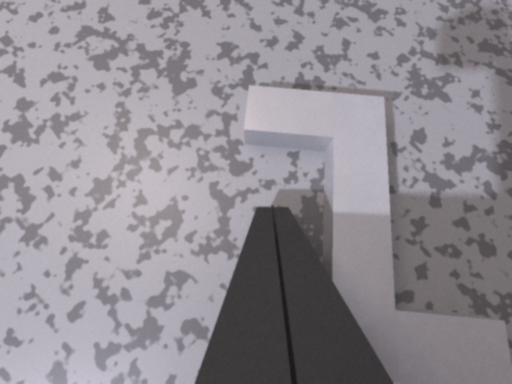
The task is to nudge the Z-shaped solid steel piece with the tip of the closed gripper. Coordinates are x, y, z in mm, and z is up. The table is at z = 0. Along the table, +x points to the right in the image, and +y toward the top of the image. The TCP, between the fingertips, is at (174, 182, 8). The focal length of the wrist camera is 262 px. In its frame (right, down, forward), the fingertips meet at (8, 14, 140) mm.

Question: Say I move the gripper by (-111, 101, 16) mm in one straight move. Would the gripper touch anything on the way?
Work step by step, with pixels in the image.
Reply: Path of the gripper's tip: (271, 218) to (77, 40)
Height above the table: 8 mm to 23 mm
Nothing is in the way.
Answer: No
